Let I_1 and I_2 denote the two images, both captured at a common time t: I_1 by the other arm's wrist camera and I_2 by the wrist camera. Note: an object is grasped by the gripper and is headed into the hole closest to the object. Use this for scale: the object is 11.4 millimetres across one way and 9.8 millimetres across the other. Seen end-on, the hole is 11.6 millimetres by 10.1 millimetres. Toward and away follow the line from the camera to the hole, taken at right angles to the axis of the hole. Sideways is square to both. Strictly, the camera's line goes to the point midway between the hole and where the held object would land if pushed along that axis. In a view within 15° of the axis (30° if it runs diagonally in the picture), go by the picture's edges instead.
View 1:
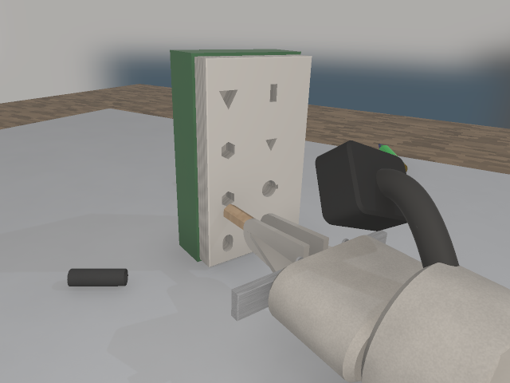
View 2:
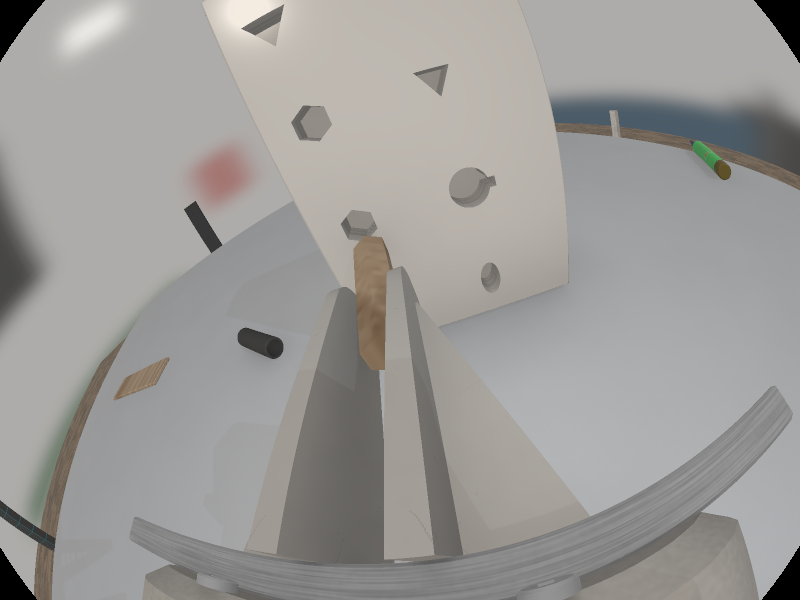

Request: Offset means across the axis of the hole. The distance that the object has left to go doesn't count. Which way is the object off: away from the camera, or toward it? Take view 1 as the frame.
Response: away

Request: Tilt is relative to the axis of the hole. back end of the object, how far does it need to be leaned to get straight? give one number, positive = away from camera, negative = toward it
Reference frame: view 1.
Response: -6°

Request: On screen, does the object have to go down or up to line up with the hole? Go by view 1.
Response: Up
